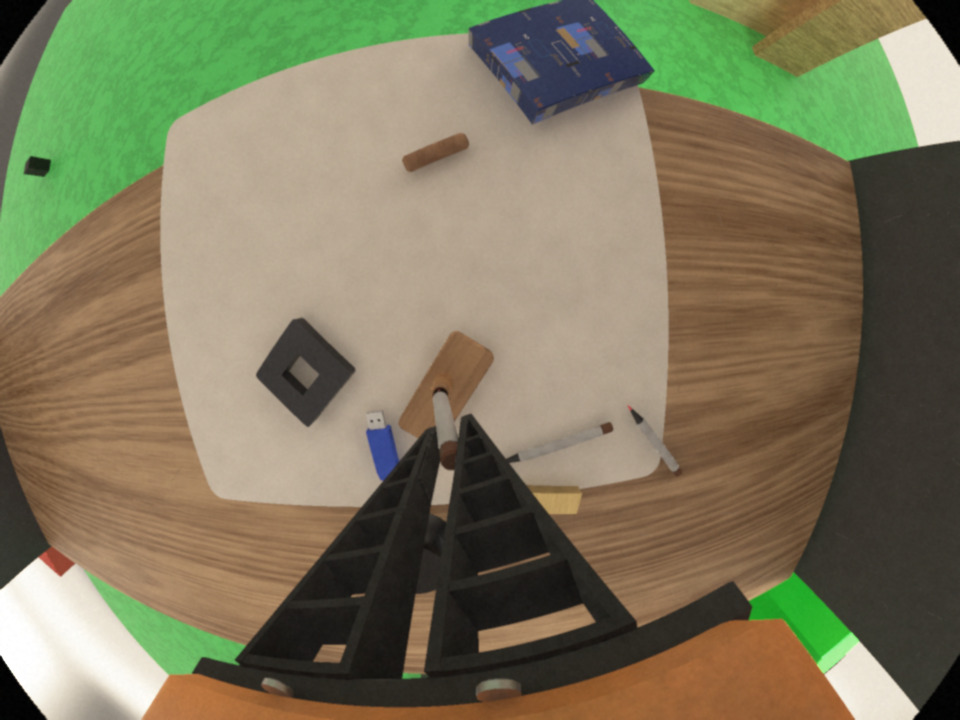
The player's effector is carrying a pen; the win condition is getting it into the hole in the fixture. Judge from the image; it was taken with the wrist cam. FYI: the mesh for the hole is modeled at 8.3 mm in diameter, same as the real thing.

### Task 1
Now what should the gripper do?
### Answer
Tilt the pen's rear end 7 deg left and 3 deg away from the camera, pivoting on its leading end. Move the pen 2 mm right and 2 mm away from the camera. Then push it straight in.
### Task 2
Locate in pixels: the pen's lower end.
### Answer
x=438, y=390
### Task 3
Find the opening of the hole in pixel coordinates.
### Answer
x=440, y=394
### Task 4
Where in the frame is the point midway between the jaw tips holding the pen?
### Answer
x=452, y=430
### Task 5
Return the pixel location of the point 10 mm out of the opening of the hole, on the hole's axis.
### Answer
x=439, y=400
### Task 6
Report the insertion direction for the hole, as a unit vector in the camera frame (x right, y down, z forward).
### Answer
[-0.03, -0.20, 0.98]
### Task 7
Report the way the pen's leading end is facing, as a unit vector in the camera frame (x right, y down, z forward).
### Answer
[-0.16, -0.17, 0.97]
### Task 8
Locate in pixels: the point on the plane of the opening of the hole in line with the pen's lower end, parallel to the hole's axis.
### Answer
x=438, y=390
